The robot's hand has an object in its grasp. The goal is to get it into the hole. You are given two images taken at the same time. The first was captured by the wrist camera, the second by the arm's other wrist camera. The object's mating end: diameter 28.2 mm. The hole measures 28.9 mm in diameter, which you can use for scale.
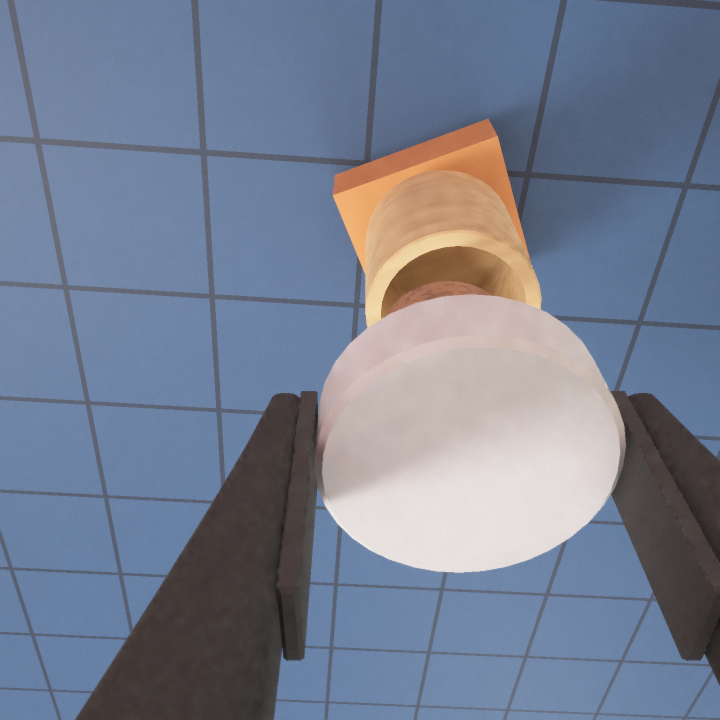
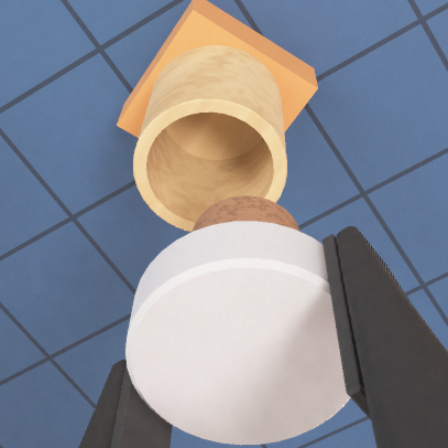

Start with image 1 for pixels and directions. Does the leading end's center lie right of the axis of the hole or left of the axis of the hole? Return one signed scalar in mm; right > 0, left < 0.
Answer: -2.6
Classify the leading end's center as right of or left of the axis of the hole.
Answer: Left
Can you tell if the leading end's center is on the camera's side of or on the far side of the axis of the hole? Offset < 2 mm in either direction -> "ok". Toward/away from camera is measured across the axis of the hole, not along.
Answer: Camera's side
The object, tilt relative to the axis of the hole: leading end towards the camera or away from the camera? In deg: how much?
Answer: Away, 1.1°
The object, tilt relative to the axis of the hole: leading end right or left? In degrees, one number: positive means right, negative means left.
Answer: -0.6
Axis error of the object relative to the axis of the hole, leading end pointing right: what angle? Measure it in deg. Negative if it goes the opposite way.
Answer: -0.6
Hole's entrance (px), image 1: [453, 312]
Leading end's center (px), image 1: [444, 341]
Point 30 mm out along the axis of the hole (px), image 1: [472, 404]
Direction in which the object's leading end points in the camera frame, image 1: [0.00, -0.54, 0.84]
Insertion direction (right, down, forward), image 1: [0.01, -0.56, 0.83]
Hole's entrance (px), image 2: [210, 170]
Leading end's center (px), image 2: [245, 243]
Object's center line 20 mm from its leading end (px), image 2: [246, 310]
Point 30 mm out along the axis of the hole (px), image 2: [202, 248]
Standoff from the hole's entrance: 23.0 mm
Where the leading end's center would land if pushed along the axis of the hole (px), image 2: [246, 184]
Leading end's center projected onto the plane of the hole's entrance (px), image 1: [433, 277]
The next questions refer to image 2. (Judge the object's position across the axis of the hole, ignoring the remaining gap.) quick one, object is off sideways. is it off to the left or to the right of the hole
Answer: to the right
